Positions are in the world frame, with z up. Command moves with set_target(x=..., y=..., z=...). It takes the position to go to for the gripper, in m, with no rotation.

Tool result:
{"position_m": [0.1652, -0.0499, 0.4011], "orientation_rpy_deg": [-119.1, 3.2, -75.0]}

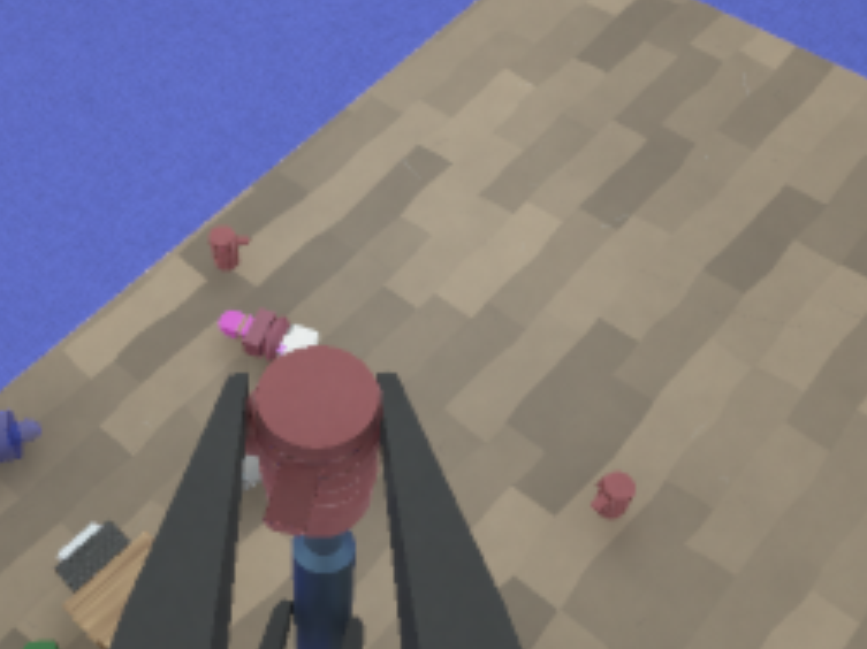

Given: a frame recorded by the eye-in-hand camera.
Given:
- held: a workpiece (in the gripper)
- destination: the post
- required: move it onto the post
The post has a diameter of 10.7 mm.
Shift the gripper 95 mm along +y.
set_target(x=0.1652, y=0.0451, z=0.4011)
